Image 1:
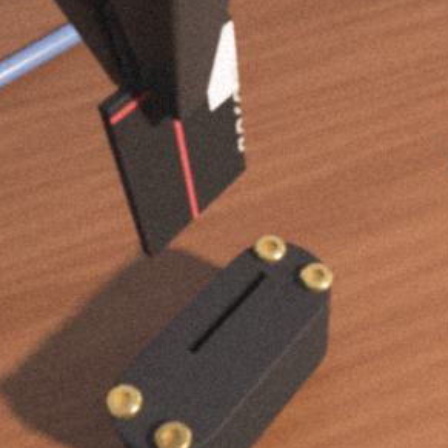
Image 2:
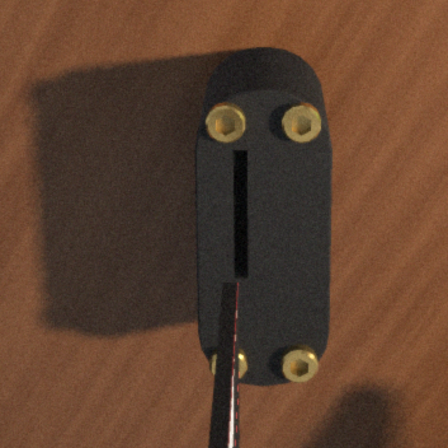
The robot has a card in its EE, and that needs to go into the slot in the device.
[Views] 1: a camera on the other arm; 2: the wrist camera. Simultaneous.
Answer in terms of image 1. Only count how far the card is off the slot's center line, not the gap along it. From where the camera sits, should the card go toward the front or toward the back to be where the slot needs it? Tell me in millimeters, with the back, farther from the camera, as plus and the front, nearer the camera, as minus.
+1.8 mm

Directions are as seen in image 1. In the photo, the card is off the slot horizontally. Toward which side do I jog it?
The right side

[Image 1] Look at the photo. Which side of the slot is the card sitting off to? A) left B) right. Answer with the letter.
A

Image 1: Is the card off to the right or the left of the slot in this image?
The left
